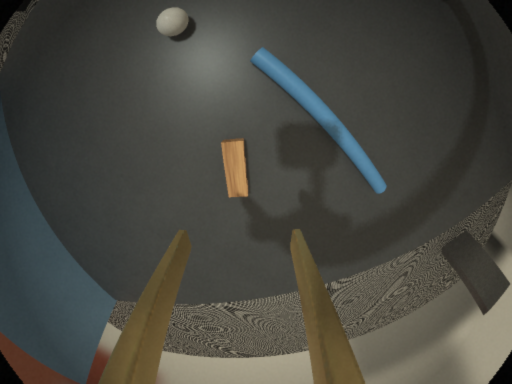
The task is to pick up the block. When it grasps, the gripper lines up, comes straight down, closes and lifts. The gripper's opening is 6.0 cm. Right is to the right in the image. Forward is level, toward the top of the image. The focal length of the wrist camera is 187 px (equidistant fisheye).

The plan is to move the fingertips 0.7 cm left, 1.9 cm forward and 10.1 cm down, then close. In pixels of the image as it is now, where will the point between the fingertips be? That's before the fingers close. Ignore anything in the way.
[238, 153]

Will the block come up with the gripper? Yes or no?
Yes
